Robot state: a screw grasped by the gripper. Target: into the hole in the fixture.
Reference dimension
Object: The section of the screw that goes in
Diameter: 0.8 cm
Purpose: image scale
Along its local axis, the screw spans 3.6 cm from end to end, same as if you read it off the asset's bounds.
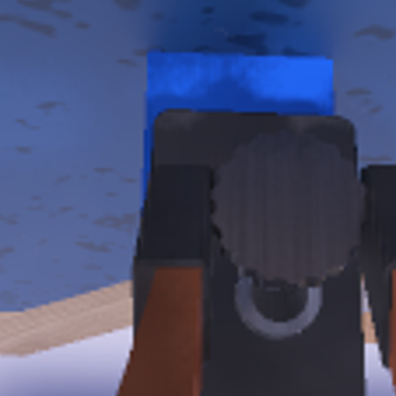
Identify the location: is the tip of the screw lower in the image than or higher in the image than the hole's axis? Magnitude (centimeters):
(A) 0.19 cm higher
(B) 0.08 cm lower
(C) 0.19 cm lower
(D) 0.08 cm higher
A
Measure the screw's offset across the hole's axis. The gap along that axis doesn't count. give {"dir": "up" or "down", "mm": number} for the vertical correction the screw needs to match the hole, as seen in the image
{"dir": "down", "mm": 1.9}
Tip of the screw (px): (273, 265)
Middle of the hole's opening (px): (279, 292)
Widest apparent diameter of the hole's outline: 60 px
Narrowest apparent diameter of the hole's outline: 57 px
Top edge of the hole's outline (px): (278, 262)
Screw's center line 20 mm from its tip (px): (281, 234)
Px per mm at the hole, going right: 6.2
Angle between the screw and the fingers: 40°
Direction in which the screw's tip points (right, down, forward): [0.01, 0.42, 0.91]
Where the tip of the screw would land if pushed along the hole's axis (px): (264, 280)
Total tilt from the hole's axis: 4°
